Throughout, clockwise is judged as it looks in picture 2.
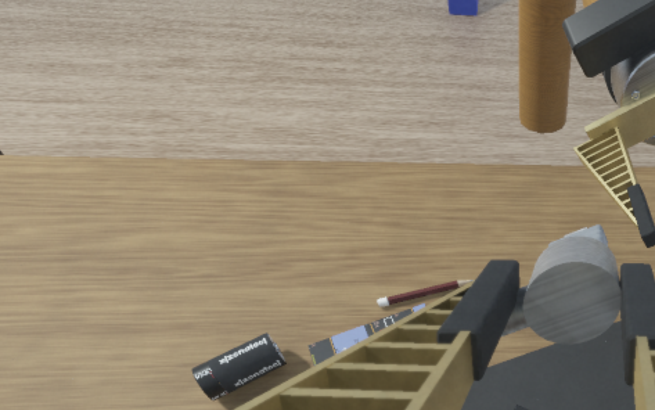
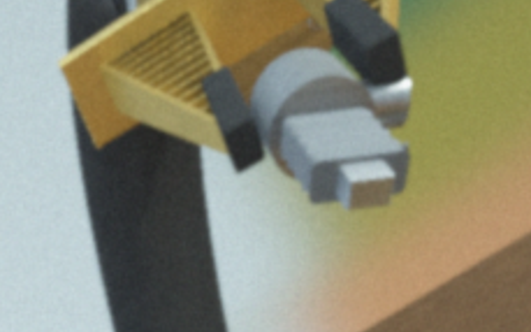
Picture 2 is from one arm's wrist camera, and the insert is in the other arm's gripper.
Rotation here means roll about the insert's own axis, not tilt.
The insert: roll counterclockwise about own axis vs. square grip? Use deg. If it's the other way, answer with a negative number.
-22
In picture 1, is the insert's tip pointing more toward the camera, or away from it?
Away
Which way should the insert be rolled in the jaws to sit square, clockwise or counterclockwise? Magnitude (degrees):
Counterclockwise, 22°
